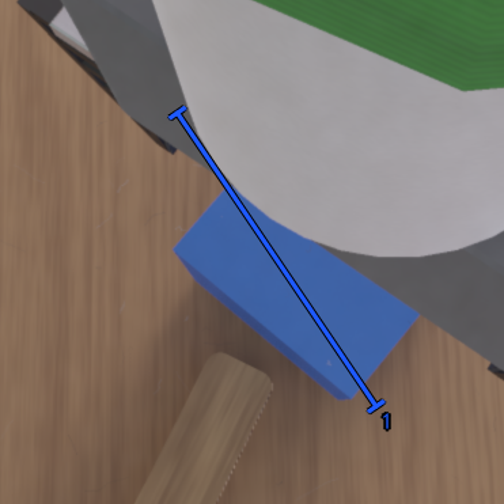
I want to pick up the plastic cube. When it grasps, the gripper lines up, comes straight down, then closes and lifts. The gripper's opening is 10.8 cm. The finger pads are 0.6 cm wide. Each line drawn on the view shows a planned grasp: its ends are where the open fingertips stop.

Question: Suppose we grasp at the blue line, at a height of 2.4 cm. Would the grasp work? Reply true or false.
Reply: true
